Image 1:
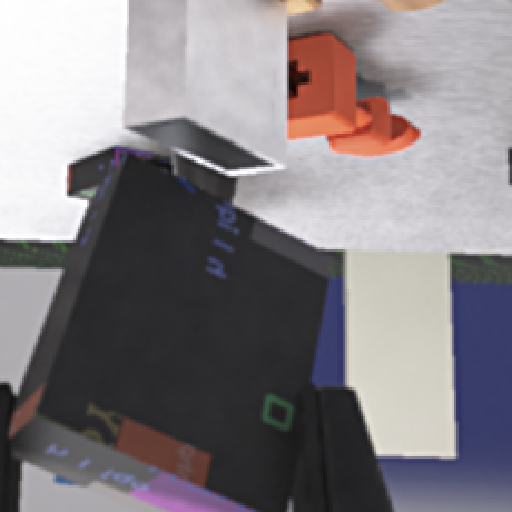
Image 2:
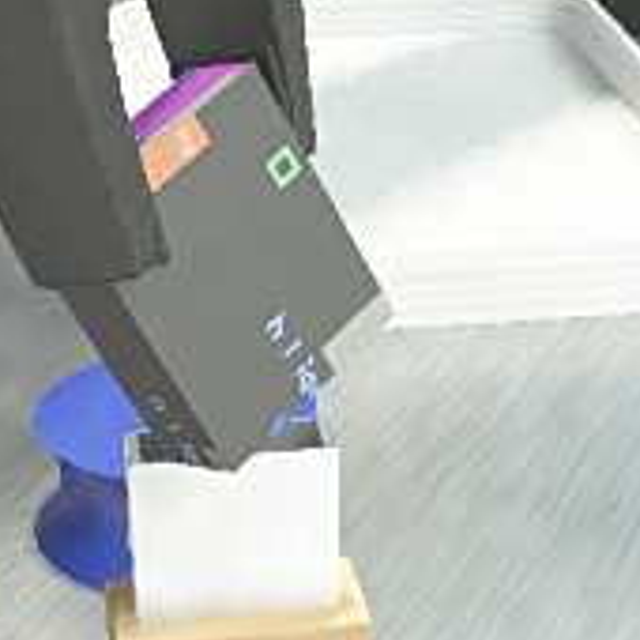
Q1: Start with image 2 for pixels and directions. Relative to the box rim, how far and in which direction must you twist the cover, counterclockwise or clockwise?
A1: Twist it 34° clockwise.
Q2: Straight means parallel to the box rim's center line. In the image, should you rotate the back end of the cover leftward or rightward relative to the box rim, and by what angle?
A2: Rightward, 27°
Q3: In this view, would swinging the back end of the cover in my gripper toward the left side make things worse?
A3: Yes
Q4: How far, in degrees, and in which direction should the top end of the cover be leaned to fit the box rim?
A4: 27° to the right
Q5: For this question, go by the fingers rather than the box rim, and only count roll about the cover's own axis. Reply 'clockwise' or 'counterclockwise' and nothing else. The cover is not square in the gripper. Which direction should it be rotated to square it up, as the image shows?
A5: counterclockwise
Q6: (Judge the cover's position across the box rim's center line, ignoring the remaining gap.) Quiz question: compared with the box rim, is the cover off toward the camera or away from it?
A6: Toward it
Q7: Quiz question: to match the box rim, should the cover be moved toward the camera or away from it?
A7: Away from it
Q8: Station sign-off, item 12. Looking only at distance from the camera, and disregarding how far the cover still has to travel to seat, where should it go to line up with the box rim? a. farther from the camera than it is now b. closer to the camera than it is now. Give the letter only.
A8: a
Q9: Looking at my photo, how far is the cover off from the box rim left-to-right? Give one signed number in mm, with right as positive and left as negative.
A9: +6.6 mm
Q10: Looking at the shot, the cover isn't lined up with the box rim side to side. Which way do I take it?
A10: Left
